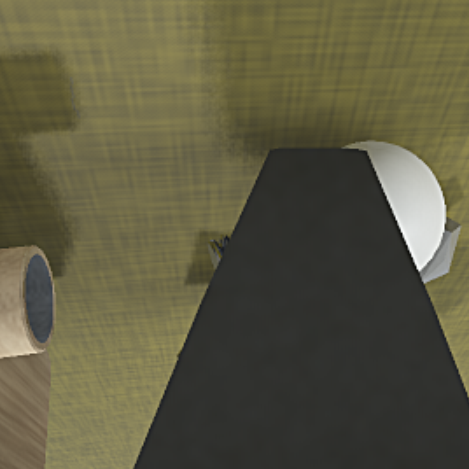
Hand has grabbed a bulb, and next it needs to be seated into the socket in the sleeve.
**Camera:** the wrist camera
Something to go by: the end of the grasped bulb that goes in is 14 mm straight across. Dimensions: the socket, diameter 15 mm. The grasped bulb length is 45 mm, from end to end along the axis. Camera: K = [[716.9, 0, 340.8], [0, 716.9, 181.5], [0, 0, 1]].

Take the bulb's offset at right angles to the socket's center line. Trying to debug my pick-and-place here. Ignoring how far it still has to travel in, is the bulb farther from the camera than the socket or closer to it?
Farther
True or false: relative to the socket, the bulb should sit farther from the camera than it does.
False
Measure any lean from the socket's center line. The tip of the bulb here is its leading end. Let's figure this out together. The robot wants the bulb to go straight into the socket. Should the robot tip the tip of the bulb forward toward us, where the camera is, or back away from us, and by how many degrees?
Back away from us, 9 degrees.
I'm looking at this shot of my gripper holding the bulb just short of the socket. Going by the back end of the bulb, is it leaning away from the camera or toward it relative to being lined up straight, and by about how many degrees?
Away from the camera, 9°
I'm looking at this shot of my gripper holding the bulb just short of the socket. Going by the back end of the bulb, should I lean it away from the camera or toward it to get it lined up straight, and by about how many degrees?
Toward the camera, 9°
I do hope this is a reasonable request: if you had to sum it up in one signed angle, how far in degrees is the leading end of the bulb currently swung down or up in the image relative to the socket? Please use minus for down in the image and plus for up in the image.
-16°
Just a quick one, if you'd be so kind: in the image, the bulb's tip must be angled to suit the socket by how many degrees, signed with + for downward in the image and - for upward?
-16°
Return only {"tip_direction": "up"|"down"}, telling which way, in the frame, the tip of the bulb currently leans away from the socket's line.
{"tip_direction": "down"}
